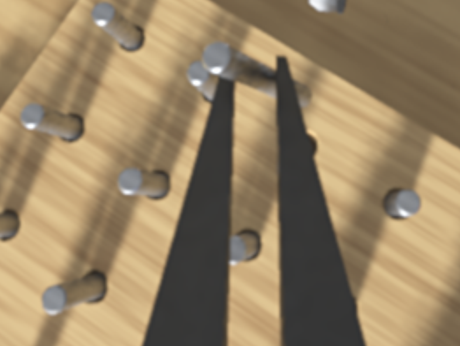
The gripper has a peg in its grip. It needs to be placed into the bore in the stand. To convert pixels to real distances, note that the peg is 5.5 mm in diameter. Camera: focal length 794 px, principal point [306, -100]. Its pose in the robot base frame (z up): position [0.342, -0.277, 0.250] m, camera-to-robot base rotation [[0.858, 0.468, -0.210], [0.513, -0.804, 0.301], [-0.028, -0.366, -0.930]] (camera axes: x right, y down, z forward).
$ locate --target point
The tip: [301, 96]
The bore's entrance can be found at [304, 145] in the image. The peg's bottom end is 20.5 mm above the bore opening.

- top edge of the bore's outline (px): [304, 131]
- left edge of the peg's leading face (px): [292, 96]
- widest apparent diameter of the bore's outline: 29 px
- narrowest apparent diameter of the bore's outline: 28 px
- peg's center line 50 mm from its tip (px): [227, 61]
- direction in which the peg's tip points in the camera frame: [0.27, 0.35, 0.90]
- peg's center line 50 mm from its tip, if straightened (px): [292, 58]
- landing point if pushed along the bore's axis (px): [304, 106]

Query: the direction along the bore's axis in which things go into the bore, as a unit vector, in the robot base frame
[0.00, 0.00, -1.00]

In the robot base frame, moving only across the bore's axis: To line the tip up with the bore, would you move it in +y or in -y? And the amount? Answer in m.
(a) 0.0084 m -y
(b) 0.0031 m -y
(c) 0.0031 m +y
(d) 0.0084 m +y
a

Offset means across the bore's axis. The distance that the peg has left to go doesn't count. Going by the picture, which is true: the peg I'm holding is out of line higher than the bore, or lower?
higher

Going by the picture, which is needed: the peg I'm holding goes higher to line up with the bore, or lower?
lower

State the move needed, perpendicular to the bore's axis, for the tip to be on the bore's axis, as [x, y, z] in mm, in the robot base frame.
[5.0, -8.4, 0.0]

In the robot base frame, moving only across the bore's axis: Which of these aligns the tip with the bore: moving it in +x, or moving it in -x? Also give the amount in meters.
+x, 0.0050 m

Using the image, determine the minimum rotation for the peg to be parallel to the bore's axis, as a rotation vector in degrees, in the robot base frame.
[-7, 12, 0]
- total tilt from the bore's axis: 14°
